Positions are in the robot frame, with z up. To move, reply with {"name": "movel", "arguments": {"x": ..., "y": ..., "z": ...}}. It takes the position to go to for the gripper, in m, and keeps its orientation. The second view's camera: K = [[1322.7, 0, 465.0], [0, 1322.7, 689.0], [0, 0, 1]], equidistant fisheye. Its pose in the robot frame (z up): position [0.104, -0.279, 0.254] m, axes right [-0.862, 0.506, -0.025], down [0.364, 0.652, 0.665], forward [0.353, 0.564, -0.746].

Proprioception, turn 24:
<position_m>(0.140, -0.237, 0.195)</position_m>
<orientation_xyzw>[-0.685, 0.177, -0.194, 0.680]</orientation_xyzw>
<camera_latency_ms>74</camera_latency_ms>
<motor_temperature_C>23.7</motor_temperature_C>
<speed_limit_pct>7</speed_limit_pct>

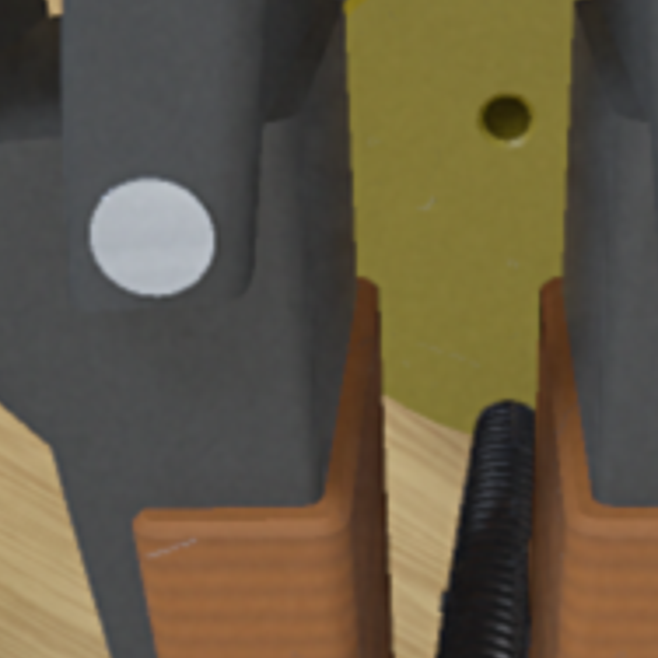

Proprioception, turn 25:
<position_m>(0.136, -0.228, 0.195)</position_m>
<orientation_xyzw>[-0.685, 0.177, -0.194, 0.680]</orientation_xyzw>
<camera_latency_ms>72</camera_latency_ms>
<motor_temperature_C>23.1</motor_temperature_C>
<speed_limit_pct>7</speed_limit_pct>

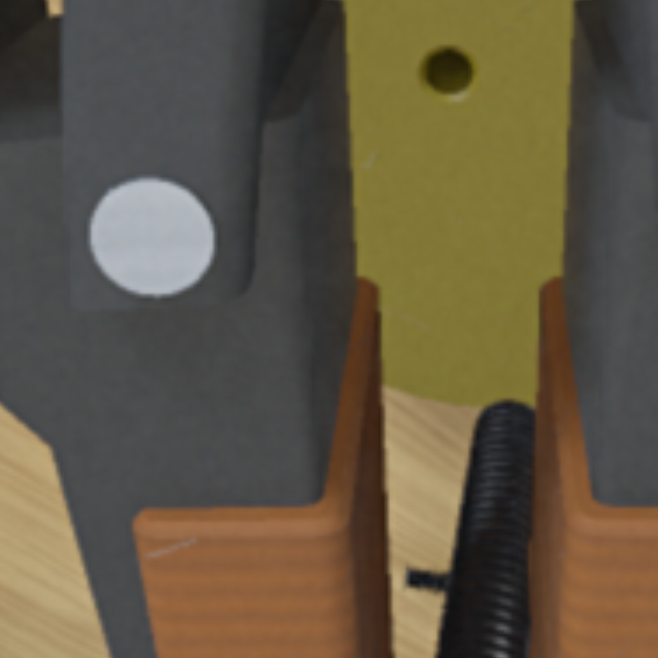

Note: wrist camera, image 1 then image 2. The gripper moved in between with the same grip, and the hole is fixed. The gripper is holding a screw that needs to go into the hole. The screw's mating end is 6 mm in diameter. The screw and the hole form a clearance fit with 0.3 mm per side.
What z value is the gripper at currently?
0.195 m

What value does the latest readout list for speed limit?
7%
